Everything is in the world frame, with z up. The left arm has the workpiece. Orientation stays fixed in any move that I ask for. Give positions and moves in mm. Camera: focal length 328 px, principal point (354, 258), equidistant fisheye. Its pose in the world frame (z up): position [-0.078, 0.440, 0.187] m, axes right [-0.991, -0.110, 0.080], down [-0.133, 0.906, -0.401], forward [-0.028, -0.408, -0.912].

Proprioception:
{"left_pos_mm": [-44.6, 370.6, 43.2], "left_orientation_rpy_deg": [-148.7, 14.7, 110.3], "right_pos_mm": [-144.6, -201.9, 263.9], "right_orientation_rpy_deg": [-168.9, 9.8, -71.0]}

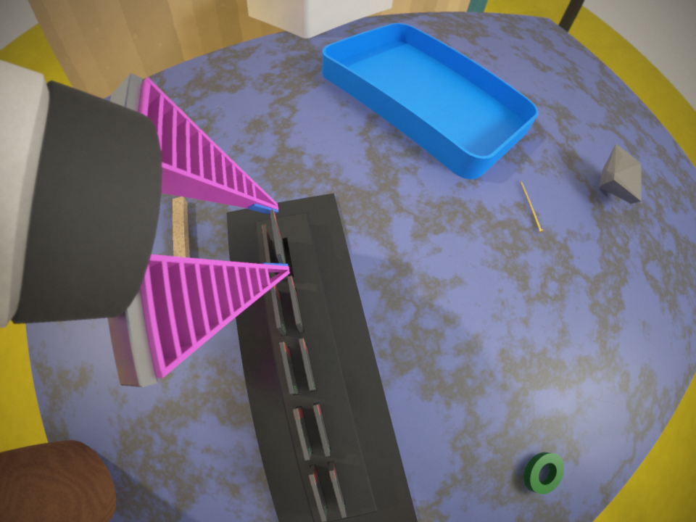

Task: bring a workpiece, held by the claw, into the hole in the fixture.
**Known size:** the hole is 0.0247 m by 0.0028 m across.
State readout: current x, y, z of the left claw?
[-44.6, 370.6, 43.2]
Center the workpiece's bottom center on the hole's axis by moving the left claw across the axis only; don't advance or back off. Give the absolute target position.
[-46.8, 368.4, 43.2]
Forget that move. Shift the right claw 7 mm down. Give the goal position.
[-144.6, -201.9, 256.9]
